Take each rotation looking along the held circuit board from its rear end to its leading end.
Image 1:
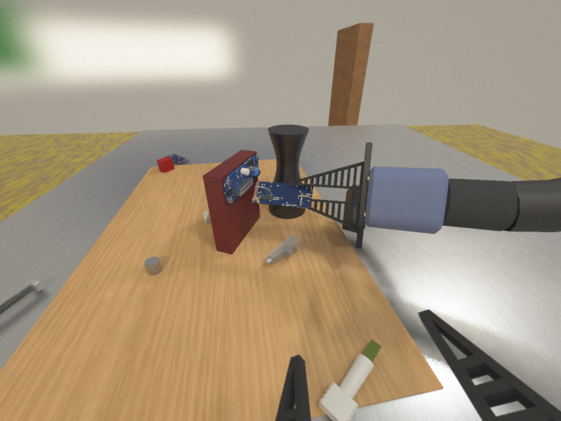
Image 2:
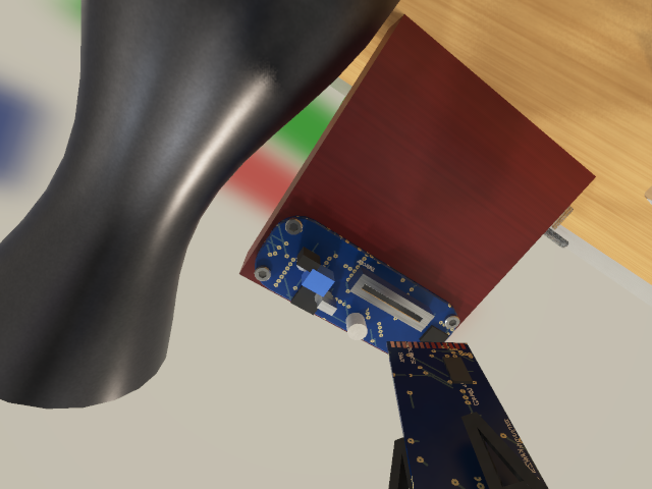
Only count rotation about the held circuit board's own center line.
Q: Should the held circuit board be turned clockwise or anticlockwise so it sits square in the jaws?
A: Anticlockwise

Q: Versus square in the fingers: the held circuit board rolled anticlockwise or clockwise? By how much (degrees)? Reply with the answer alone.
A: Clockwise, 28°
